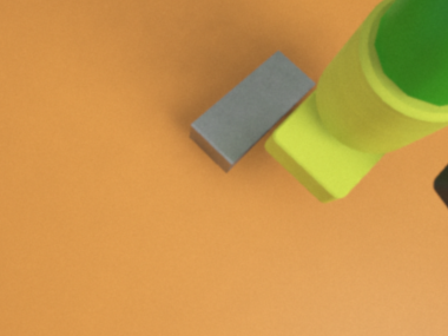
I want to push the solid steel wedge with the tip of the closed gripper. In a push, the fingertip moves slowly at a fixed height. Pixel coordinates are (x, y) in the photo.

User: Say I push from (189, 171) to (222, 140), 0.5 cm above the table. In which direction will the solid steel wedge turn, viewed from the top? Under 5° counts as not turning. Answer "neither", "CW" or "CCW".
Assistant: neither
